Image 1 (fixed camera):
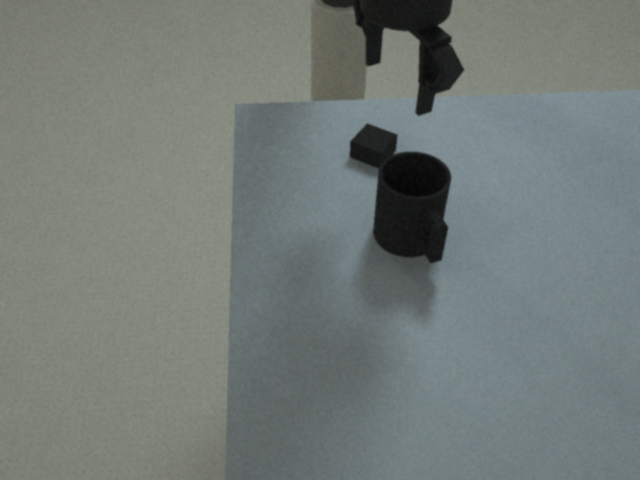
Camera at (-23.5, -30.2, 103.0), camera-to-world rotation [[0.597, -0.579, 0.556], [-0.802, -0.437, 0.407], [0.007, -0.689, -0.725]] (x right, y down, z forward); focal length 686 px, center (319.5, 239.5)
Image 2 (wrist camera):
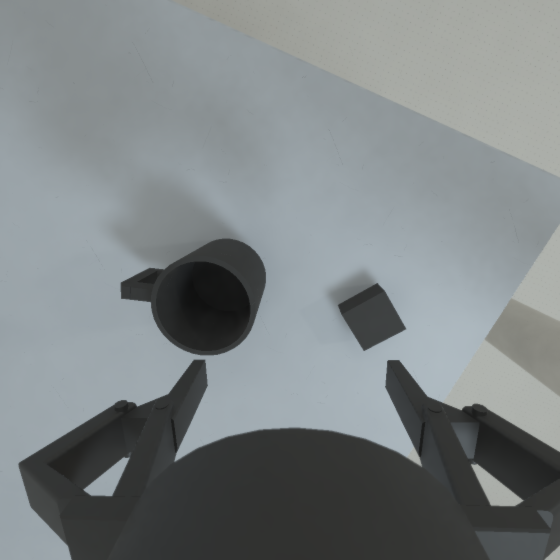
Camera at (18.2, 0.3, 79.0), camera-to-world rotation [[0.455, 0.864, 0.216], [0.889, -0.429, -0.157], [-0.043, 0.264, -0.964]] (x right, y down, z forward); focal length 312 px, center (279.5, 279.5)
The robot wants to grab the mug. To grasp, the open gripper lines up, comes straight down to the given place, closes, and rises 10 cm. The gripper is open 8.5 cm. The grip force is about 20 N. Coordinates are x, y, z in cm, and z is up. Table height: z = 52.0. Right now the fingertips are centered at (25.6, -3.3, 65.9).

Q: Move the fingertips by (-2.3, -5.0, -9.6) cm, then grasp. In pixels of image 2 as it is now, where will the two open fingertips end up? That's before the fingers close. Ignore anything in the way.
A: (170, 307) and (278, 306)

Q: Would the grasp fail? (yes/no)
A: no

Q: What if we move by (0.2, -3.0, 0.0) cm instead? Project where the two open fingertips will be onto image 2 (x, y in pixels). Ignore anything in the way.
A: (157, 398) and (329, 400)

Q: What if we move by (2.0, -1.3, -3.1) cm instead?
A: (218, 379) and (362, 380)

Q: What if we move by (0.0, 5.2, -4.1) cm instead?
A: (301, 299) and (451, 299)

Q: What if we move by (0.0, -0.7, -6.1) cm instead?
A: (222, 326) and (349, 326)
